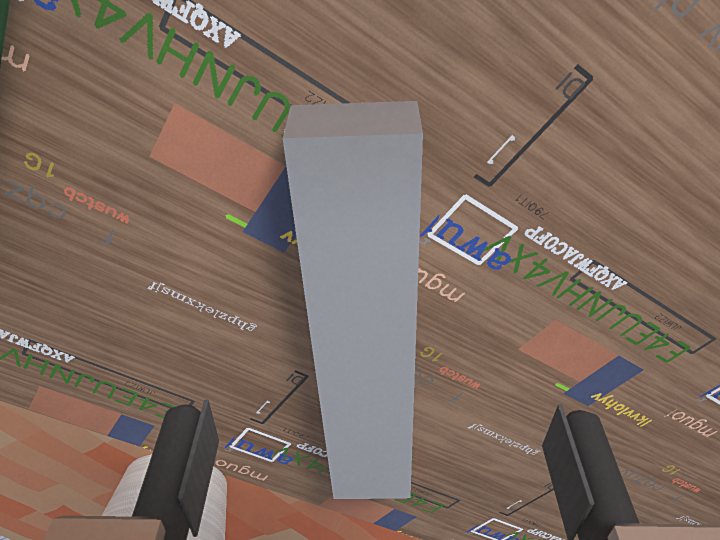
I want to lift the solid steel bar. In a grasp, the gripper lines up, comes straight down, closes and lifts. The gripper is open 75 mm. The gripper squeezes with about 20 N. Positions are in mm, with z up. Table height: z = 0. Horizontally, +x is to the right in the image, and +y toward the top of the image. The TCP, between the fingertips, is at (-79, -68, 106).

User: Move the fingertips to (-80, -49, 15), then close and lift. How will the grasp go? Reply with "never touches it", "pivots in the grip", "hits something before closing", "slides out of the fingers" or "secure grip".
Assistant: pivots in the grip

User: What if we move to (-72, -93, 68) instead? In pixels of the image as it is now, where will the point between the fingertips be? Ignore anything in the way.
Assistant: (399, 364)

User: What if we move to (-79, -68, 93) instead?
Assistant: (380, 374)

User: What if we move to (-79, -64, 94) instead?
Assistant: (382, 366)

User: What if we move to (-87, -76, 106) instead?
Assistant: (349, 442)

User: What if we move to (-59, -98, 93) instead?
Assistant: (452, 445)

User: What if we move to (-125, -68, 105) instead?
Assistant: (179, 415)

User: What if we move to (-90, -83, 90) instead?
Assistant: (337, 402)

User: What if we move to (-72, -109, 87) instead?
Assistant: (401, 449)
